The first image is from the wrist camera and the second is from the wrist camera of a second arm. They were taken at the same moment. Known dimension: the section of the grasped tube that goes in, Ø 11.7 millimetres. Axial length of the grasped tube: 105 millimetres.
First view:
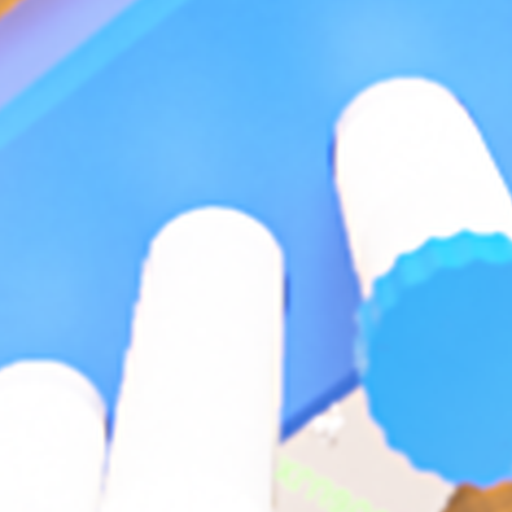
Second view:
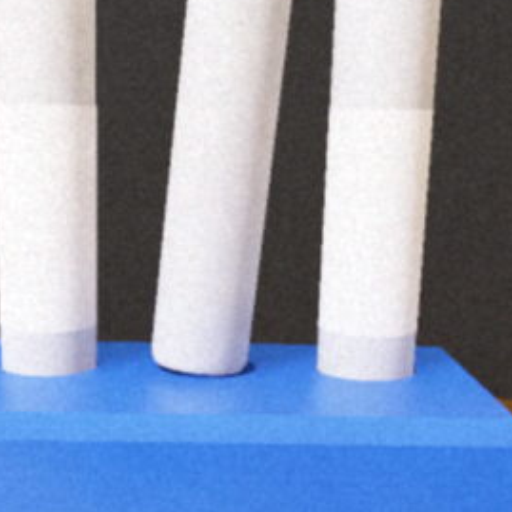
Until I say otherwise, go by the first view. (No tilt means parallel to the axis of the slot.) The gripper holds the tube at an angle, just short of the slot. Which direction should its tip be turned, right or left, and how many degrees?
Left, 3 degrees
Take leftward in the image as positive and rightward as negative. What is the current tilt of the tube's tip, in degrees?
-3°
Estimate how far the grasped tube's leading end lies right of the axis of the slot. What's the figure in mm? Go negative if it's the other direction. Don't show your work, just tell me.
-0.1
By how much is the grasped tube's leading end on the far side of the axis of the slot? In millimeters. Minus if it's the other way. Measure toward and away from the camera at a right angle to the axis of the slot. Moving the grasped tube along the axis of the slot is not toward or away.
-2.1
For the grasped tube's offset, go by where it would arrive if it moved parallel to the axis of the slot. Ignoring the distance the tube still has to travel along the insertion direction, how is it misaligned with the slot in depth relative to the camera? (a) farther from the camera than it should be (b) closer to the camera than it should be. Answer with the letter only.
b
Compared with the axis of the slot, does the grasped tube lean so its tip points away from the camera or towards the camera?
Towards
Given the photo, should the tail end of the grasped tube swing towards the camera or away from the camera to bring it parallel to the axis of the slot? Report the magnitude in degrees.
Towards, 5 degrees
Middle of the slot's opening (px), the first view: (217, 294)
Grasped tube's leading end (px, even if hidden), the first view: (215, 272)
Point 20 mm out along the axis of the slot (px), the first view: (220, 368)
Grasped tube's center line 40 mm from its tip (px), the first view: (191, 476)
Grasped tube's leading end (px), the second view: (198, 364)
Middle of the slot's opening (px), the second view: (206, 365)
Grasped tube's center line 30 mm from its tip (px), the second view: (226, 113)
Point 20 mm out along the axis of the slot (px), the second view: (210, 203)
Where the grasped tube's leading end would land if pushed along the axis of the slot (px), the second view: (198, 369)
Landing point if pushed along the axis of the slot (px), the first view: (215, 270)
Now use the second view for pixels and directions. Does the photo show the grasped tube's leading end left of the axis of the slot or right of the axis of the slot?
Left
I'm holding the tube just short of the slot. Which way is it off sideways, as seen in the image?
Left.
